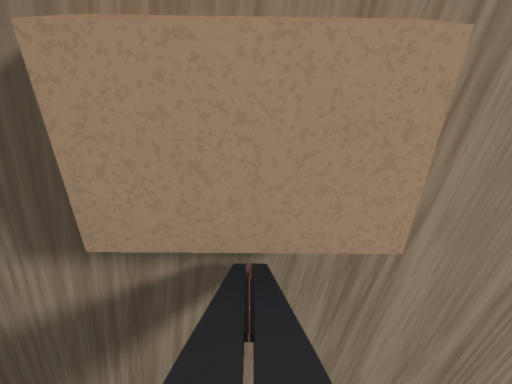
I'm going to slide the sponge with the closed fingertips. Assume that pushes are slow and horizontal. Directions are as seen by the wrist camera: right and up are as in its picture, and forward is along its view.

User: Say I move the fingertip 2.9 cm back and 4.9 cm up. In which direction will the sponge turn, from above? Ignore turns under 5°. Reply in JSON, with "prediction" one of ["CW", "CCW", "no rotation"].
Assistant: {"prediction": "no rotation"}
